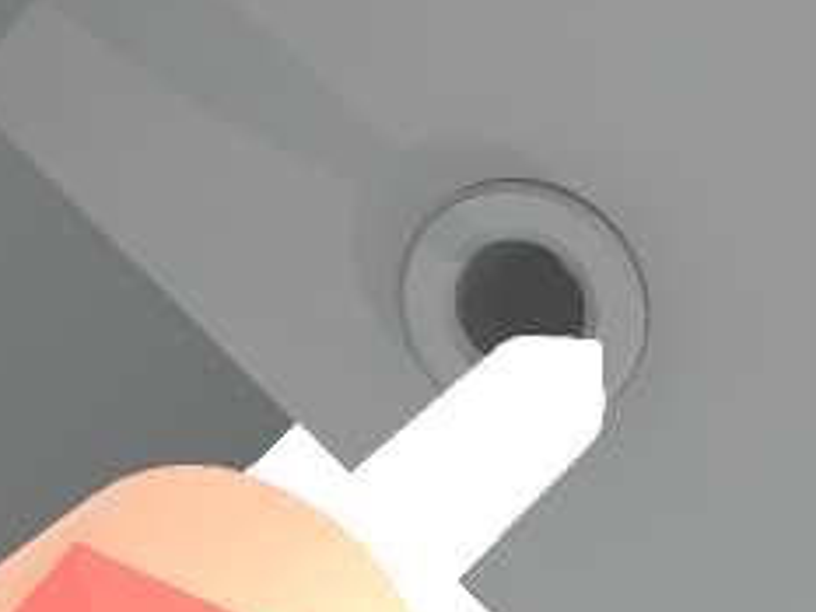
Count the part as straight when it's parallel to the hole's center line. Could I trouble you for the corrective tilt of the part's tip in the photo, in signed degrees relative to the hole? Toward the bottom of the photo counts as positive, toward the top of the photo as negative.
+8°
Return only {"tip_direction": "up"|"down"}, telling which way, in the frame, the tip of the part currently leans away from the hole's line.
{"tip_direction": "up"}
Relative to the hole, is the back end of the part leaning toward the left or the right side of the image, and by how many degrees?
Toward the left side, 8 degrees
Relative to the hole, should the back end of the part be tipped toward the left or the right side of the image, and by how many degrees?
Toward the right side, 8 degrees
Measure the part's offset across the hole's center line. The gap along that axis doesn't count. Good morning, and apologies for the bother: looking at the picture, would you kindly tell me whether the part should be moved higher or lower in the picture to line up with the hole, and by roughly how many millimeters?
Higher, by 1.2 mm
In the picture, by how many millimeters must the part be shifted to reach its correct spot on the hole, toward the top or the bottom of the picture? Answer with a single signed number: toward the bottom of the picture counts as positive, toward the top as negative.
-1.2 mm
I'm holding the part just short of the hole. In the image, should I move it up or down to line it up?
up
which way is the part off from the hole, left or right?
right
